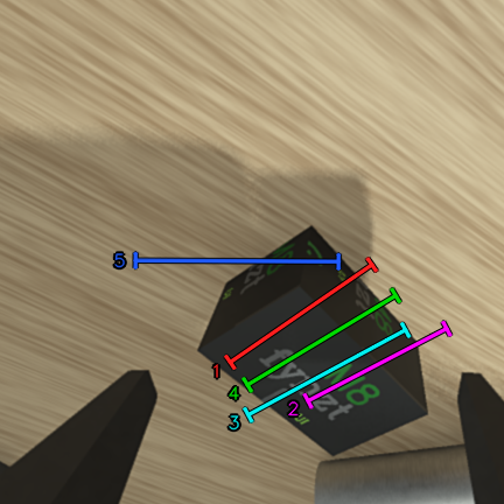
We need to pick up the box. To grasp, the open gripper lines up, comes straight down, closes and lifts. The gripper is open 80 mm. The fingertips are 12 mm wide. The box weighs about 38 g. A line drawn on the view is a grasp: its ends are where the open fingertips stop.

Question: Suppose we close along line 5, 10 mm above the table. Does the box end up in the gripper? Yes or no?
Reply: No
